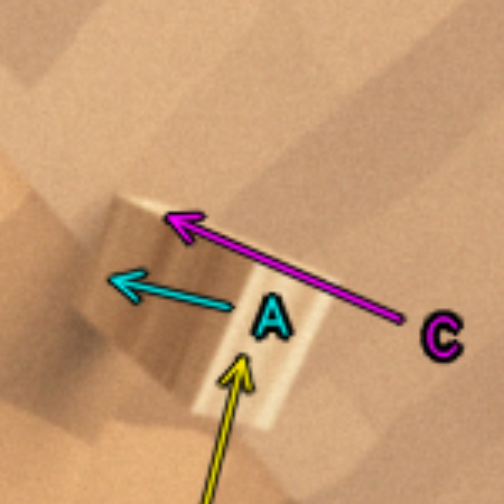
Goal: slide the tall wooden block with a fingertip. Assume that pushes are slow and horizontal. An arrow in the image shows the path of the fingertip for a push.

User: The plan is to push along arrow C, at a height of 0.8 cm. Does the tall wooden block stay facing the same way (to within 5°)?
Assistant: No
